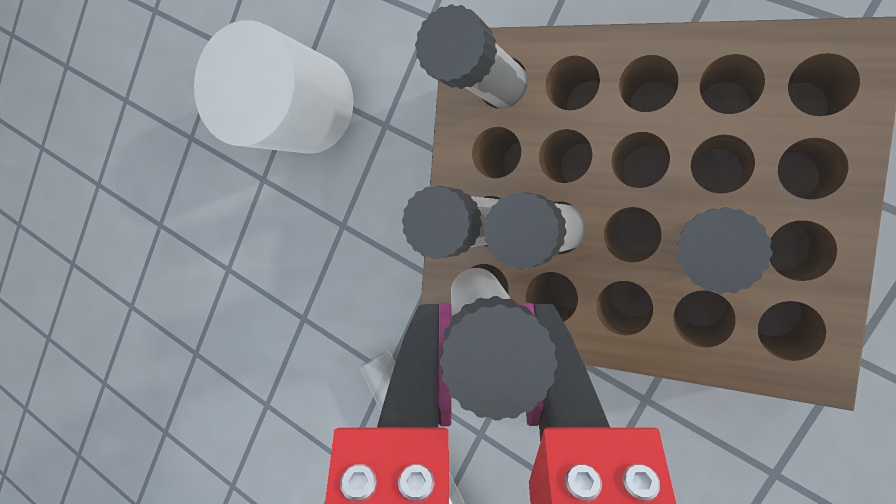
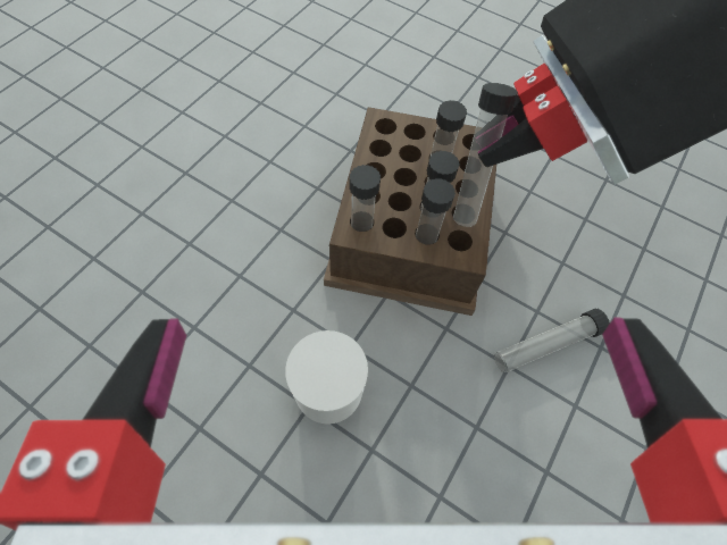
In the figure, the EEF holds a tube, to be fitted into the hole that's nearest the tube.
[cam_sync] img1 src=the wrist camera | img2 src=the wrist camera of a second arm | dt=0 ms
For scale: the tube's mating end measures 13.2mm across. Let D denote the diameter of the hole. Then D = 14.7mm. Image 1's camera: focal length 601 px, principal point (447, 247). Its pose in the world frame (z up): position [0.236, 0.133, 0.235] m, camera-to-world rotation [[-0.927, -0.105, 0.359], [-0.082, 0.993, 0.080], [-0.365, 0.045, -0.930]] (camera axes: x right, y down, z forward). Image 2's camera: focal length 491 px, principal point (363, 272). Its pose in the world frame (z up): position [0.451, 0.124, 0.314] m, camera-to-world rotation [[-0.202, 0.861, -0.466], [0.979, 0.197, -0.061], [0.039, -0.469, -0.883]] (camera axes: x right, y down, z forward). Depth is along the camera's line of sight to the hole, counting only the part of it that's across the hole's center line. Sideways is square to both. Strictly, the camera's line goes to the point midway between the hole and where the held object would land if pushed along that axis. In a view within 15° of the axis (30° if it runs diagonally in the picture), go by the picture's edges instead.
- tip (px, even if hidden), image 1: (475, 292)
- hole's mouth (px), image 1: (484, 288)
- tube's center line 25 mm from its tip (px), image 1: (480, 307)
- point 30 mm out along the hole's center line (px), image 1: (446, 302)
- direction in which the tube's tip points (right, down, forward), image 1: [0.00, -0.06, 1.00]
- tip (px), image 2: (464, 220)
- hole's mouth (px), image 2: (460, 240)
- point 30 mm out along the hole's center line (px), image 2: (471, 211)
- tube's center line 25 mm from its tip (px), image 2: (474, 182)
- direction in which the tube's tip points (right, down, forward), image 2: [-0.09, 0.75, 0.65]
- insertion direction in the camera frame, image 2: [-0.04, 0.47, 0.88]
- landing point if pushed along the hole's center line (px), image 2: (458, 236)
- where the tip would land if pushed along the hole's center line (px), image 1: (493, 285)
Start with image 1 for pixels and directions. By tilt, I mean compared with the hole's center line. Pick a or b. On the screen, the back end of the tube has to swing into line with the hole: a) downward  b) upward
b
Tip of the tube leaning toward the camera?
No
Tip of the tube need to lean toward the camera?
Yes
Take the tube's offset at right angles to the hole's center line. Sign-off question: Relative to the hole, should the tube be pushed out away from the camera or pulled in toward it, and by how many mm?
Out away from the camera, 3.0 mm
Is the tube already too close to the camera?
Yes
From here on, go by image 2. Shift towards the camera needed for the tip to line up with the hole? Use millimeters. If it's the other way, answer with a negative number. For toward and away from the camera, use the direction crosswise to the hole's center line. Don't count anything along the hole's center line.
2.4
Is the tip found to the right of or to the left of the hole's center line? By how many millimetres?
1.8 mm left
